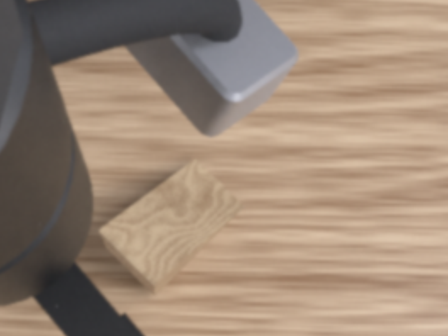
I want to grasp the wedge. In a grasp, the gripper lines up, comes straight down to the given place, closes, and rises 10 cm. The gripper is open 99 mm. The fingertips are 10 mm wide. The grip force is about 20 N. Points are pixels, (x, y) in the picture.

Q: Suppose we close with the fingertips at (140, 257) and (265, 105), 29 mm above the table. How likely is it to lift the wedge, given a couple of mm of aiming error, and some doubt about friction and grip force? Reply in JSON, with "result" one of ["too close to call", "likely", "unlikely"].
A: {"result": "unlikely"}
